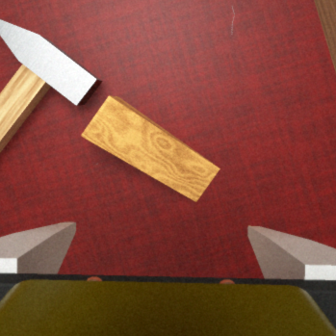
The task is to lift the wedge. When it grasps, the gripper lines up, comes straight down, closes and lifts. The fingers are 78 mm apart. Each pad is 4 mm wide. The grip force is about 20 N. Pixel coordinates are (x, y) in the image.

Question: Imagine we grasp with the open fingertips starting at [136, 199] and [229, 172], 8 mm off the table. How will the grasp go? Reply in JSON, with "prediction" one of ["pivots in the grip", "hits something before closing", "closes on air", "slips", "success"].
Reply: {"prediction": "slips"}
